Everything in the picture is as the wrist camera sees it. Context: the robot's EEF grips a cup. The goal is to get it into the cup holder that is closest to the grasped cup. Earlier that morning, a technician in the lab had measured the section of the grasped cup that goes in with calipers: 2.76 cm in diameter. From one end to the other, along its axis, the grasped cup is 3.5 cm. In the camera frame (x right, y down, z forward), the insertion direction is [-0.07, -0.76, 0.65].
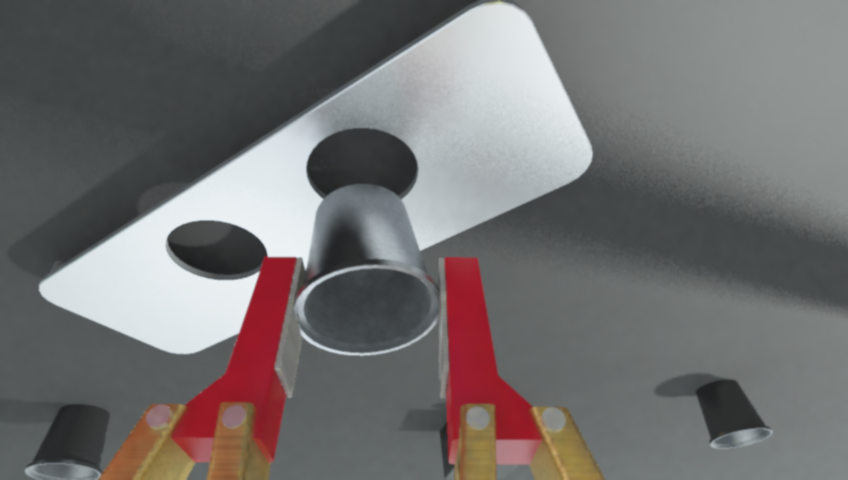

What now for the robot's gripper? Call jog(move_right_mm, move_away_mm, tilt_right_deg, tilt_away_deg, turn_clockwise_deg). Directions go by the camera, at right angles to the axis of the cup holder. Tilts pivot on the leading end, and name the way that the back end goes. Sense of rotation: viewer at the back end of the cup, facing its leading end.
jog(0.5, -4.0, -3, 4, 0)
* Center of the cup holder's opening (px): [362, 172]
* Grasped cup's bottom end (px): [361, 219]
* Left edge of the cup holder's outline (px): [306, 172]
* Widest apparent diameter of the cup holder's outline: 112 px
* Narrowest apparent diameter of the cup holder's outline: 83 px
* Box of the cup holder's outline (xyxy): [306, 127, 418, 211]
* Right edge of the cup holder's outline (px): [418, 173]
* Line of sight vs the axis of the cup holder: 43°
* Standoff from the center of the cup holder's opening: 16.2 mm
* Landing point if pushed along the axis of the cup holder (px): [361, 182]
